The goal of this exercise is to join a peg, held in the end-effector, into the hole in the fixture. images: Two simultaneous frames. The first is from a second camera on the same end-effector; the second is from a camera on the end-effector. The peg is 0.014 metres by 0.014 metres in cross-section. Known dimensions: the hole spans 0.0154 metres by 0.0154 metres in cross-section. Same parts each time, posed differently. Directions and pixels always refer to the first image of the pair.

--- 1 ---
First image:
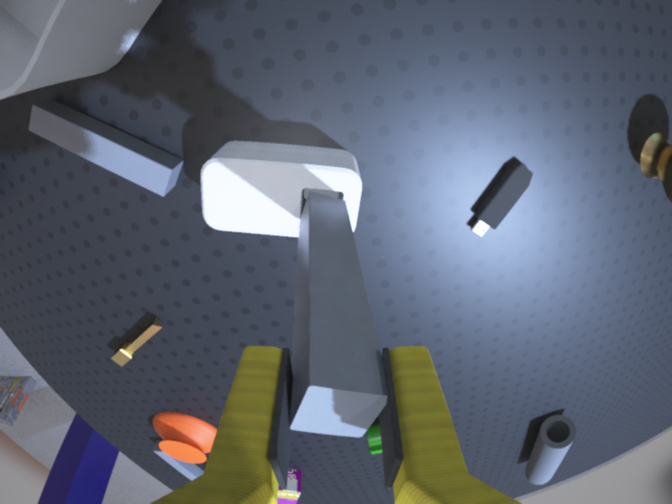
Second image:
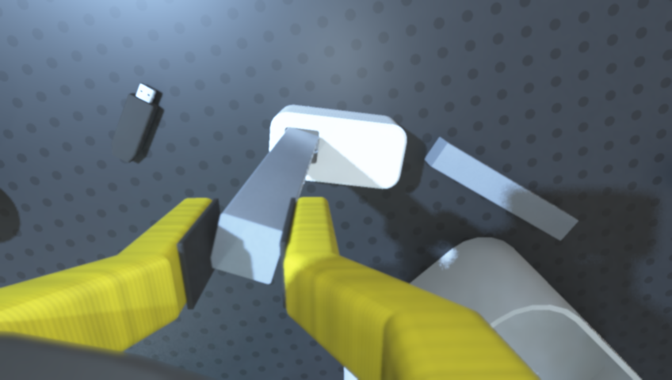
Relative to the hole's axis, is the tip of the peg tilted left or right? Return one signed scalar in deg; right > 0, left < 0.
-3
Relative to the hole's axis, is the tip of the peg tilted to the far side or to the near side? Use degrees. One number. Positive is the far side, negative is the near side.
2

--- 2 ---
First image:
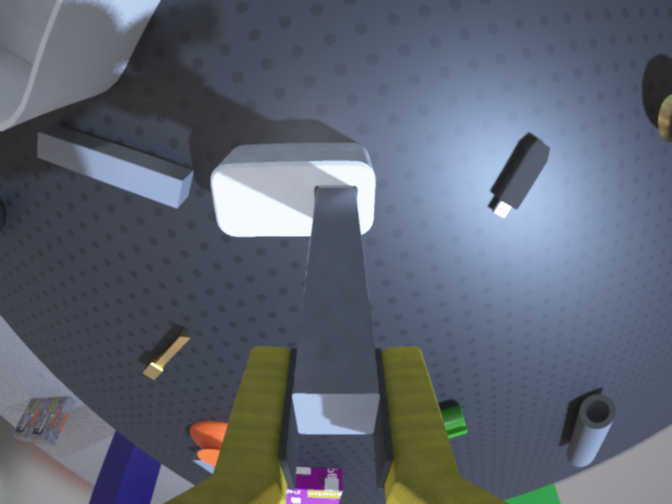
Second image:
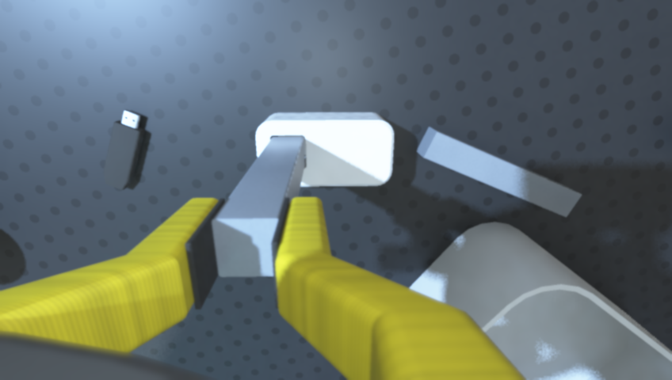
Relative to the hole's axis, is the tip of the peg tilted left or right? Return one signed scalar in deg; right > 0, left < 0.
0
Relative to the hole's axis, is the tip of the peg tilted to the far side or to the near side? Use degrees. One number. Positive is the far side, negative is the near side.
0

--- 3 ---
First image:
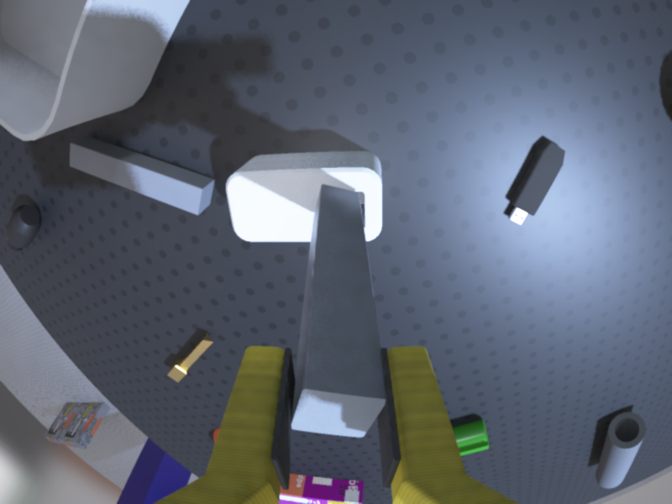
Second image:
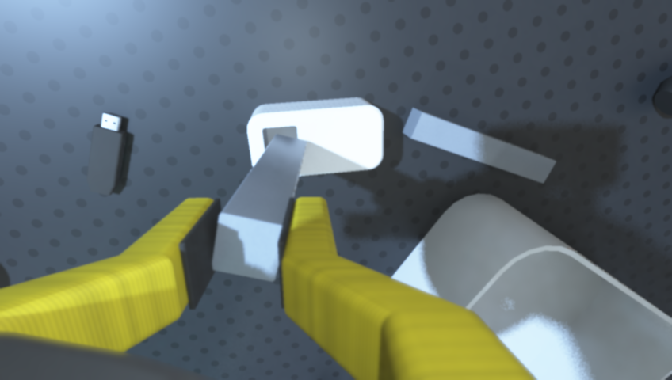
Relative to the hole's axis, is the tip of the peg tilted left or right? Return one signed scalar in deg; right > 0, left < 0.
-7
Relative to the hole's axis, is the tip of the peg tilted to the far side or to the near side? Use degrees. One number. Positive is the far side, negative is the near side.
-1
